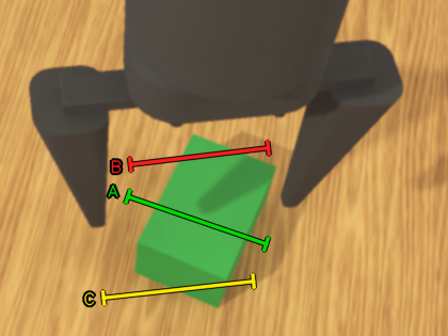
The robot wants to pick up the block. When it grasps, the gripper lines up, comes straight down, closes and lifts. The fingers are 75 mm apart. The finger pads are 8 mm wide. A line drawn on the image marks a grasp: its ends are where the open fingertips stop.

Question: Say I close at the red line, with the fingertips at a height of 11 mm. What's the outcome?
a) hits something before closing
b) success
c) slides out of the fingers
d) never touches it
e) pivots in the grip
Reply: c
